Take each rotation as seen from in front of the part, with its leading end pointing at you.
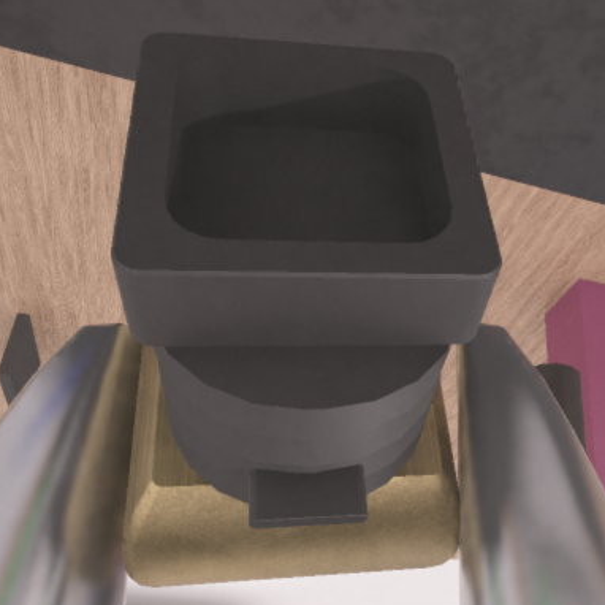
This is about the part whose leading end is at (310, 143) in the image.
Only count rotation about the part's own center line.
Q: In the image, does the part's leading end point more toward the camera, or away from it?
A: toward
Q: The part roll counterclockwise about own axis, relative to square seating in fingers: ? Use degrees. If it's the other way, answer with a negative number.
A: 8
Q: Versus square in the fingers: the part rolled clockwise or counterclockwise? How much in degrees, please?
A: counterclockwise, 8 degrees
